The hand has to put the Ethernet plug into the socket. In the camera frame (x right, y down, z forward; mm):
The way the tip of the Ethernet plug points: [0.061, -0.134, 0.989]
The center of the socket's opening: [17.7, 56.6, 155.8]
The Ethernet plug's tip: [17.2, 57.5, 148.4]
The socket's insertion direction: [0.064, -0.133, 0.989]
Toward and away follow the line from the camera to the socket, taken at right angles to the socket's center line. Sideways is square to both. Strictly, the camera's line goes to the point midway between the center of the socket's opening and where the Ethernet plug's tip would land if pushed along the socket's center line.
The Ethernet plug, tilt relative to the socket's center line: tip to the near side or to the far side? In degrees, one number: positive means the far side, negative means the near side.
0.0
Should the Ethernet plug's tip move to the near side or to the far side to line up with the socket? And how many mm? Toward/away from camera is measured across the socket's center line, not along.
far side, 0.1 mm
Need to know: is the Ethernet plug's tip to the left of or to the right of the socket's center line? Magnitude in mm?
0.0 mm
